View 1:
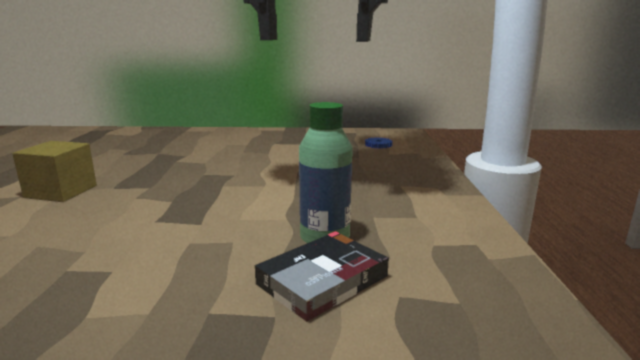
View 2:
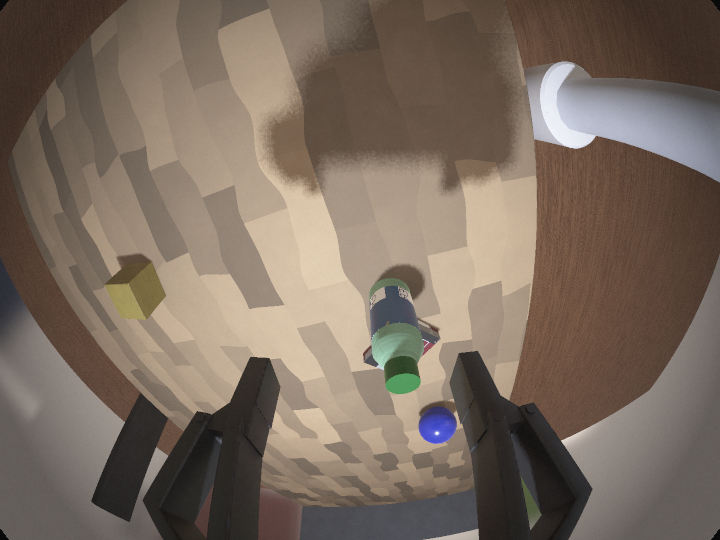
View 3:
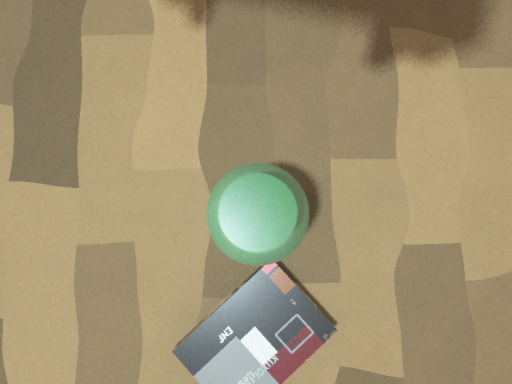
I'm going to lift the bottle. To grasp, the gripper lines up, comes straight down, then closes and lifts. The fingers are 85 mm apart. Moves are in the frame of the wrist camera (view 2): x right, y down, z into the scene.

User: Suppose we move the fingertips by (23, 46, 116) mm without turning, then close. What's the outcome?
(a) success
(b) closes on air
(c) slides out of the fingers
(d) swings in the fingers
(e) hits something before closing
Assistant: c

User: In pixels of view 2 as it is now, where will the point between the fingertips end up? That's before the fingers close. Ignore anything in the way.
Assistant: (387, 373)
